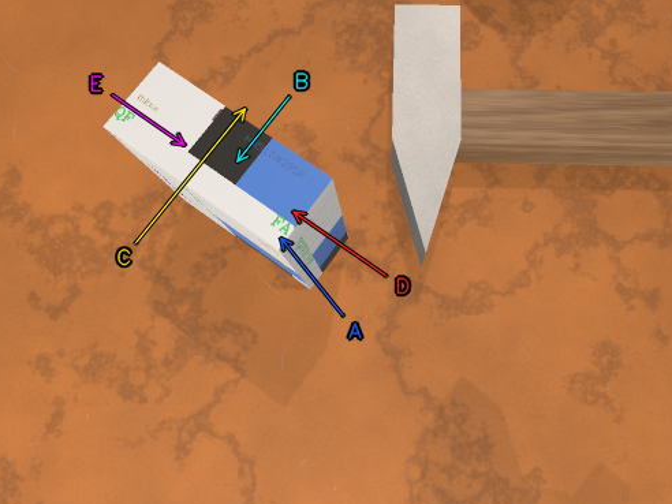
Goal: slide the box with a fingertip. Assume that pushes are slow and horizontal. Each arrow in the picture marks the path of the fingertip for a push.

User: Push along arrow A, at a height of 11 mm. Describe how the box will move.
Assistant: It slides along with almost no turn.
